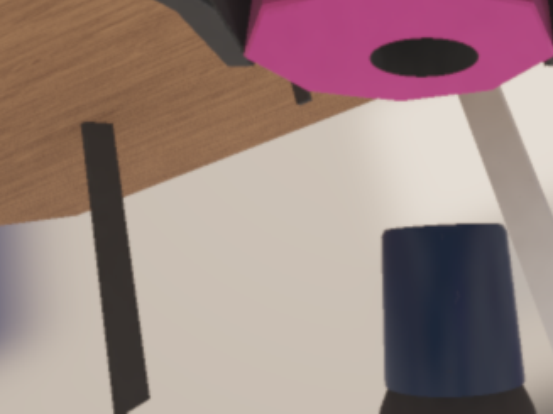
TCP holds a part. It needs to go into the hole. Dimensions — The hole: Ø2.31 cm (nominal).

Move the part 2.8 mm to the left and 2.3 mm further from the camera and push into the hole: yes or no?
No. Swing the part's back end 2.3° to the left, pivoting on its leading end. Then make that move, and slide it straight in.
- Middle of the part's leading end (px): (443, 227)
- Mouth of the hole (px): (424, 59)
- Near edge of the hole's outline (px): (422, 37)
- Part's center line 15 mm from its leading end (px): (450, 325)
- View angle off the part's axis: 87.0°
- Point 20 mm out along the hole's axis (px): (426, 155)
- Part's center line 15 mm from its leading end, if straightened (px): (446, 325)
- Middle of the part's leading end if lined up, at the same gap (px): (427, 228)
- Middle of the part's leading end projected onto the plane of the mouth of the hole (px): (437, 54)
